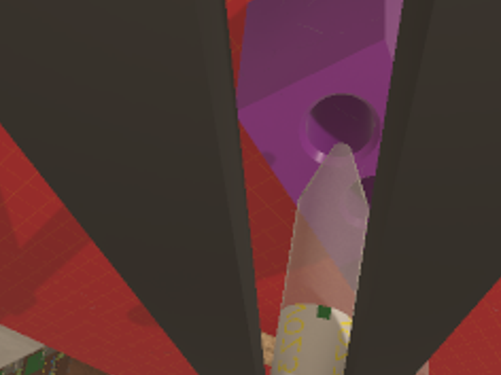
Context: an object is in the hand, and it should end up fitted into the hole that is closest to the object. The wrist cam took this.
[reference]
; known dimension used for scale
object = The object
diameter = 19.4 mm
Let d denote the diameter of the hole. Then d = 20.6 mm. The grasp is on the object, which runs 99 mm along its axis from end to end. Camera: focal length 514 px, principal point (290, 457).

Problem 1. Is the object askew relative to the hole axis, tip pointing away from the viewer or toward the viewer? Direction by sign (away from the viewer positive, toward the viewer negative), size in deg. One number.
-11
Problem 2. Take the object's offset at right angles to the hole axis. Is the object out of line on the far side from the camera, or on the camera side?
On the camera side, 8.1 mm.
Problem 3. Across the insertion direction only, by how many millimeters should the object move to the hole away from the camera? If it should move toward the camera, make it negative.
+8.1 mm
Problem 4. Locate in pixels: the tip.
(342, 149)
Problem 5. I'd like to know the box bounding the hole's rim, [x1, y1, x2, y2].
[305, 99, 374, 161]
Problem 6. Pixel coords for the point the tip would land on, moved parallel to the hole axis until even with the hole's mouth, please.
(343, 106)
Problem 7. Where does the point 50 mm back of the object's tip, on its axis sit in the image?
(315, 322)
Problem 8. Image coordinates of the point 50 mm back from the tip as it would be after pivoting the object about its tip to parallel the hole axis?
(336, 305)
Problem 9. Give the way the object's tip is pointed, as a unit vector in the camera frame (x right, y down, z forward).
[0.15, -0.98, 0.11]
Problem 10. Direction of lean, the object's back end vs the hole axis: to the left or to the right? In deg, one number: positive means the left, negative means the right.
6
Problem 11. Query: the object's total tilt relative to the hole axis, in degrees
12°
